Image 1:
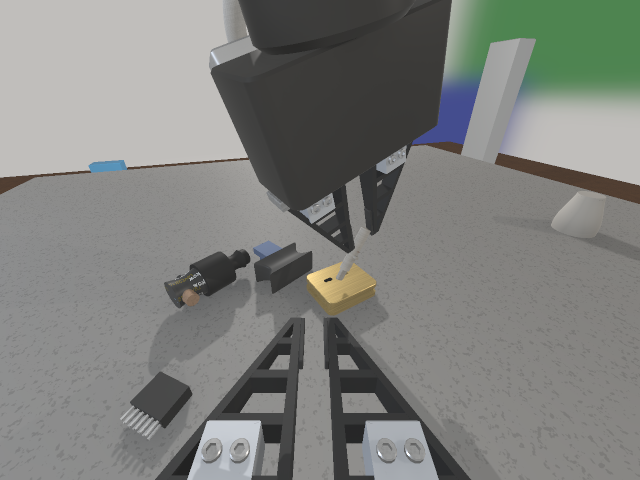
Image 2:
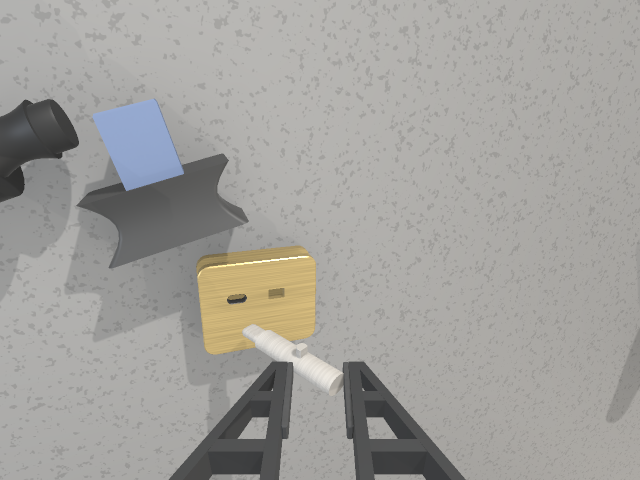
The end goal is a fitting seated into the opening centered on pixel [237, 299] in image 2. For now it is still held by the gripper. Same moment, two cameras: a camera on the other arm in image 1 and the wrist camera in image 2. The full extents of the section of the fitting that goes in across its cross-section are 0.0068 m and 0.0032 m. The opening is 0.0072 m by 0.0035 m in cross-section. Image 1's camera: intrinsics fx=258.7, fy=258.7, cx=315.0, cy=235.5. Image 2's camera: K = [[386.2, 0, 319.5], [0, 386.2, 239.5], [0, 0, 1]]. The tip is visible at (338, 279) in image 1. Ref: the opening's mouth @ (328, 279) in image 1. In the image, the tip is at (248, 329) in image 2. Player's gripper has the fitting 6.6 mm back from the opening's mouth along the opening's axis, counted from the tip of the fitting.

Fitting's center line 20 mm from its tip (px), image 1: (350, 257)
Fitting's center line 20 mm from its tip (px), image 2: (284, 351)
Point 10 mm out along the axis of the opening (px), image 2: (240, 311)
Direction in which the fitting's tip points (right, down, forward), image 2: [-0.75, -0.26, 0.60]
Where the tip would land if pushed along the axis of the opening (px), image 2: (245, 320)
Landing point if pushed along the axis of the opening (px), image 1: (338, 285)
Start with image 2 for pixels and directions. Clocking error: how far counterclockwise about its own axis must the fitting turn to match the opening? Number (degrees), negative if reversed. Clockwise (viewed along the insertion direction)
-1
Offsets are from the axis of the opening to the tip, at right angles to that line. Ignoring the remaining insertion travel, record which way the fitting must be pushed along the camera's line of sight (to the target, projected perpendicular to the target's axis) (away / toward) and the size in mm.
Toward, 10.6 mm
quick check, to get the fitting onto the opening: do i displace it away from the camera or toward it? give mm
toward the camera, 10.6 mm
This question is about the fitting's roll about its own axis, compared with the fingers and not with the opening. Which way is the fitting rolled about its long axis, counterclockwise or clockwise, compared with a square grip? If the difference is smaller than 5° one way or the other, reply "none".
none
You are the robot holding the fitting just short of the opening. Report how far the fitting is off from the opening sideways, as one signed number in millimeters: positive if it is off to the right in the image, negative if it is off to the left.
+0.9 mm
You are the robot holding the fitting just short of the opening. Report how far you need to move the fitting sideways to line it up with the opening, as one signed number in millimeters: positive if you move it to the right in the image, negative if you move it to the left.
-0.9 mm
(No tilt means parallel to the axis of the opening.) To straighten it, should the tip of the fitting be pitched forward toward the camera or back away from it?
The tip should be pitched back away from the camera.
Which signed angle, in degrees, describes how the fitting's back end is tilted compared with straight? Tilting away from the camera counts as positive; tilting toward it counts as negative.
+8°
